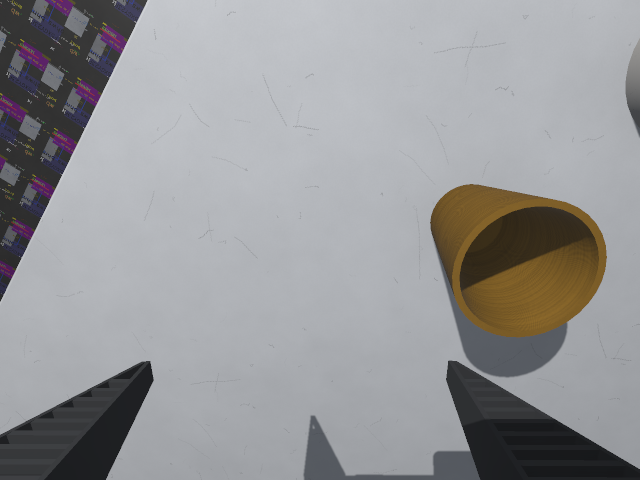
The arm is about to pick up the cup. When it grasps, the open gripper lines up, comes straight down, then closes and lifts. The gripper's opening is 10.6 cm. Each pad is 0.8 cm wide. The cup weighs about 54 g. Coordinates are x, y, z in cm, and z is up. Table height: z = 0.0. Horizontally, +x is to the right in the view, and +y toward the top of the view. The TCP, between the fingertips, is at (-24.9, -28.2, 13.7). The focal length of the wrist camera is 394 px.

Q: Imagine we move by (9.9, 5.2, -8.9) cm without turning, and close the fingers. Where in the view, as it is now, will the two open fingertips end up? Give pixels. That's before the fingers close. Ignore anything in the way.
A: (394, 180) and (598, 178)

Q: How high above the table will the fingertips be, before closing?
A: 4.8 cm

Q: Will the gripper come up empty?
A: Yes

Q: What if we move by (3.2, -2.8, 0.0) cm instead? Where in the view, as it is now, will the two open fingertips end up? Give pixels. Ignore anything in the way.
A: (244, 432) and (522, 432)
